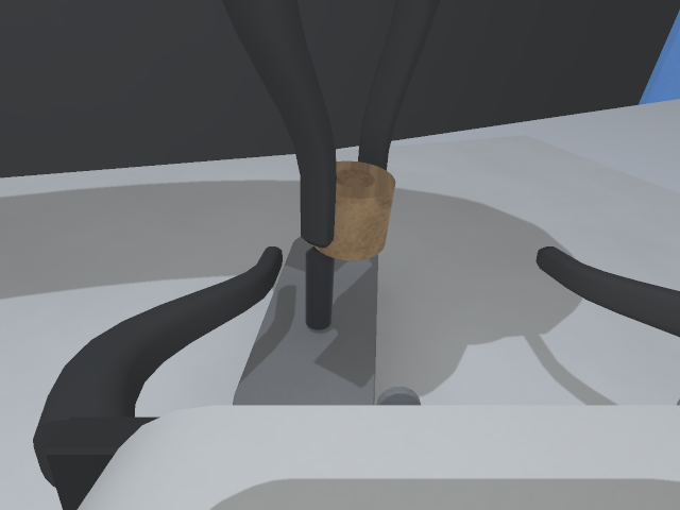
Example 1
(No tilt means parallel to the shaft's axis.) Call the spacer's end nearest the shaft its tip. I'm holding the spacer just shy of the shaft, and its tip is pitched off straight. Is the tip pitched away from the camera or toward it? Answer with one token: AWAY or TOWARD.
AWAY
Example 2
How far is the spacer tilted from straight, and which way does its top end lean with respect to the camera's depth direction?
4 degrees, top end toward the camera
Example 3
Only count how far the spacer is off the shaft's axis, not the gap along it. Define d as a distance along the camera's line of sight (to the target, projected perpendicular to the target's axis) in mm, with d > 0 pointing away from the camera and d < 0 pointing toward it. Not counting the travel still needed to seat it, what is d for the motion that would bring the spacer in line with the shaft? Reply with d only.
-2
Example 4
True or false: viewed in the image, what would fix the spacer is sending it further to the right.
False
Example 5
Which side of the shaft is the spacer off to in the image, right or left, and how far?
Right, 8 mm
